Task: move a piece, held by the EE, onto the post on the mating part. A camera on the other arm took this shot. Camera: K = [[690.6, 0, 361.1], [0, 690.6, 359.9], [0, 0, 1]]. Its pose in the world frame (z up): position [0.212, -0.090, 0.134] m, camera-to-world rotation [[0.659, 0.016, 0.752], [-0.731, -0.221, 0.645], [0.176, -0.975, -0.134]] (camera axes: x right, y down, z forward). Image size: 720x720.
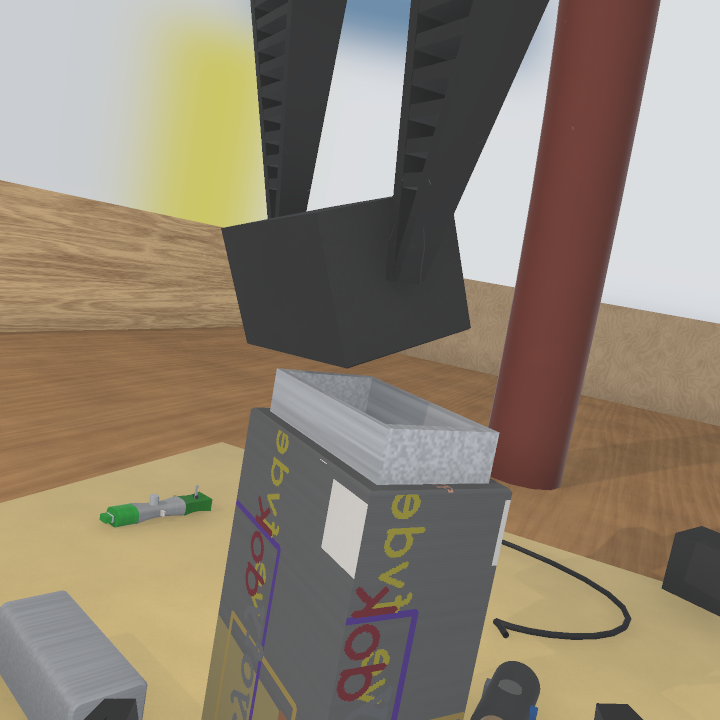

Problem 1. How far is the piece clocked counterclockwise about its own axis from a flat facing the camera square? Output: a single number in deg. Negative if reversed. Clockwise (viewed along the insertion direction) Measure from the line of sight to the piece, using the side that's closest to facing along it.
+27
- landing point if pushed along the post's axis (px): (341, 375)
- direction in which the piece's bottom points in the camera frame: [0.18, 0.96, 0.23]
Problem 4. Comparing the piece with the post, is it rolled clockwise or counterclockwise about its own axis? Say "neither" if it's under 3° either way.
neither
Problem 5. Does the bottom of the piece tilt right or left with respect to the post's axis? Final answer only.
right
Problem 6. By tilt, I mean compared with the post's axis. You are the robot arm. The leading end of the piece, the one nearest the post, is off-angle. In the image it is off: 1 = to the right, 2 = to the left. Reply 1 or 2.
1
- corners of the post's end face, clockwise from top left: (276, 368), (371, 376), (499, 432), (387, 428)
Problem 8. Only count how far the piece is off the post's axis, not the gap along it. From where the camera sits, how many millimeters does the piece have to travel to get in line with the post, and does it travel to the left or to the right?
9 mm, to the right
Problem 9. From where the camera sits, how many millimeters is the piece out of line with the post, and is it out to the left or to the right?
9 mm, to the left
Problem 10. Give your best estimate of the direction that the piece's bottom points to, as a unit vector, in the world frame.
[0.31, -0.20, -0.93]
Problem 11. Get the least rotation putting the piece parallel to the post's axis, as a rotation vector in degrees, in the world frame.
[11, 18, 0]
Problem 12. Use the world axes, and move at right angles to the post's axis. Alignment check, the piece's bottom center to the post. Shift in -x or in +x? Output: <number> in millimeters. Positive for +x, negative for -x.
-10
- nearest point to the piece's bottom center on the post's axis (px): (385, 354)
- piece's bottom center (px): (348, 337)
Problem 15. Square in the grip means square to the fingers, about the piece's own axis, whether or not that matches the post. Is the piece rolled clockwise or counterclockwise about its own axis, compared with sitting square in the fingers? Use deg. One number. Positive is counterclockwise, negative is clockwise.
+1
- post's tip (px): (377, 397)
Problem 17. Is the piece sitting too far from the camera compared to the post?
Yes
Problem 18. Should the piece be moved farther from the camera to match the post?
No
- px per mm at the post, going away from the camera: 0.9
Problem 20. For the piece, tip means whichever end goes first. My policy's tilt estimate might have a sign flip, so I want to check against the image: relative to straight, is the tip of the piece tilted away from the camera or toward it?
The tip is tilted away from the camera.
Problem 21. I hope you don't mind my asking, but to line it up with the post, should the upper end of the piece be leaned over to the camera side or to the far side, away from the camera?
Far side
